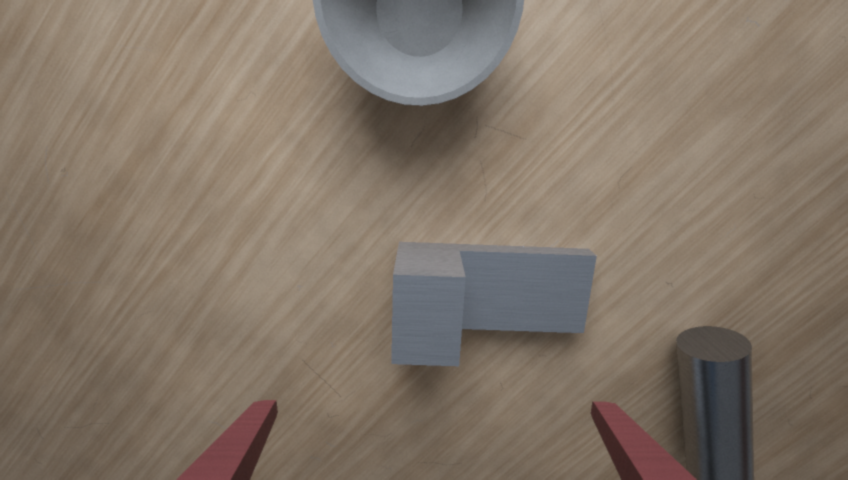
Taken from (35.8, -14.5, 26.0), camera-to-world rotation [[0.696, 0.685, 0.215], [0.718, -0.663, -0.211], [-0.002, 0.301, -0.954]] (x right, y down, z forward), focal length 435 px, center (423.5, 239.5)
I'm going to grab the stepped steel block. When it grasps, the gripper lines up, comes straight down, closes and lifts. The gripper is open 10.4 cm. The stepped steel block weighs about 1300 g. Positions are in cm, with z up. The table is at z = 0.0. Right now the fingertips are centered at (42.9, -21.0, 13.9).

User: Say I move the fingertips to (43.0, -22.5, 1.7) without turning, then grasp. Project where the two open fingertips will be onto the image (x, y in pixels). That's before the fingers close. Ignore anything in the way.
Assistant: (327, 287) and (498, 288)

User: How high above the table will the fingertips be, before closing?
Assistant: 1.7 cm

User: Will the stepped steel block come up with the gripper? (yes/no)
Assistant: yes

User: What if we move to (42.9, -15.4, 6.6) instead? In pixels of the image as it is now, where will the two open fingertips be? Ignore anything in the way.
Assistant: (405, 231) and (630, 232)

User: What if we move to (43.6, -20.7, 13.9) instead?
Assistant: (298, 412) and (611, 413)
